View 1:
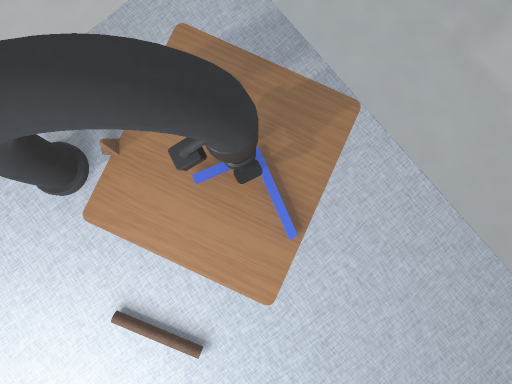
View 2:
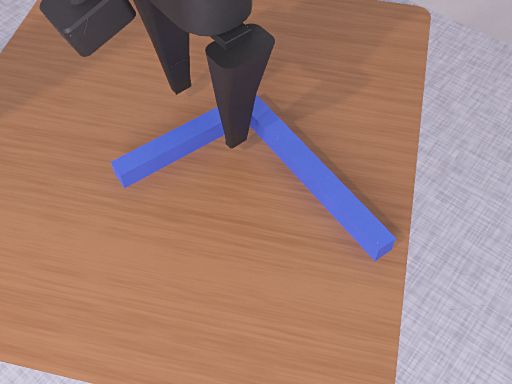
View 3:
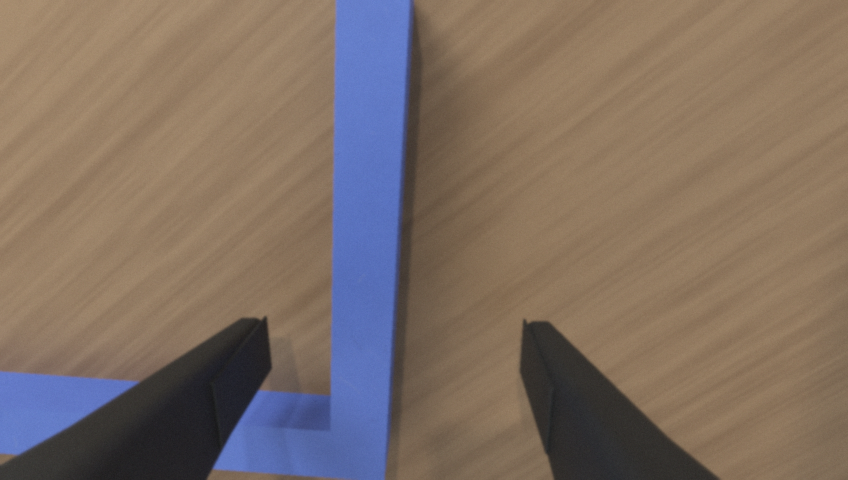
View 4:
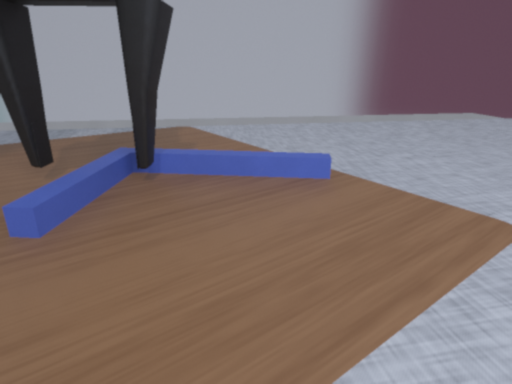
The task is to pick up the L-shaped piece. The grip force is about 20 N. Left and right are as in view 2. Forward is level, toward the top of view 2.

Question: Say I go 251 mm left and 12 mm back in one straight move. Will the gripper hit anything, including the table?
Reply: Yes
